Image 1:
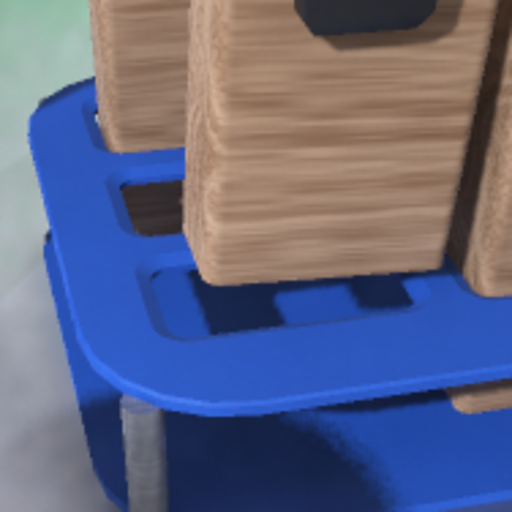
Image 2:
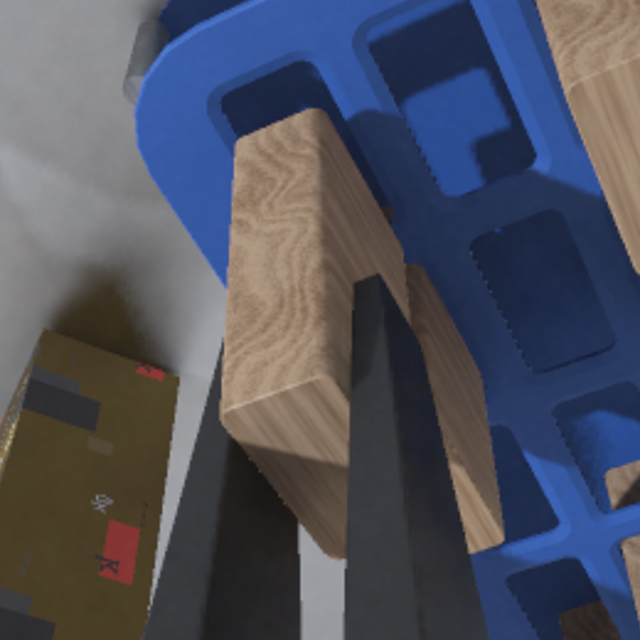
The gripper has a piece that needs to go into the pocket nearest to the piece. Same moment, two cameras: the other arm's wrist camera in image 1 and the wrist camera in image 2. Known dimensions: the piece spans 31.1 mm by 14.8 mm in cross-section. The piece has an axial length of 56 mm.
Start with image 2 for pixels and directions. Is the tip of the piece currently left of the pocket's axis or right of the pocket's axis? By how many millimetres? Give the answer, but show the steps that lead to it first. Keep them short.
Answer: Leading end at (321, 200), pocket at (310, 165)
Gap along the axis ≈ 4.5 mm
Pushed straight in, it lands at (321, 184)
Its miss has a component of 11.9 px right
Scale that way ≈ 6.48 px/mm
Offset = 11.9 / 6.48 = 1.8 mm
So: right, 1.8 mm
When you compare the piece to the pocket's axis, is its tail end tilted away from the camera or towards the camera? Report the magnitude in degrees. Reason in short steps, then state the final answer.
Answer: If it were straight, the piece would be seen about 33° from end-on
It's seen about 36° from end-on
Its tail end leans 36 - 33 = 3° away from the camera, so its leading end points towards the camera
So: away, 3°
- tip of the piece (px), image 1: (312, 247)
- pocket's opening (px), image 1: (282, 282)
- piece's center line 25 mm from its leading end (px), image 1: (336, 47)
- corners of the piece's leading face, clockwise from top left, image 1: (179, 224), (407, 210), (446, 270), (205, 288)
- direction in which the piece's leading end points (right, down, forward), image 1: [-0.08, 0.69, 0.72]
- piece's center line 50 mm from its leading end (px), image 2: (329, 440)
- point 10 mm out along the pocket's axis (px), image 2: (309, 201)
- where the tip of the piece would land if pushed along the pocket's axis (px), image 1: (310, 278)
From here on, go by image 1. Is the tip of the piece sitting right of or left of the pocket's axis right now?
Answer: right
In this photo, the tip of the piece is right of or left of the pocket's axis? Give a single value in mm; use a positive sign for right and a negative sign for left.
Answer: 3.6
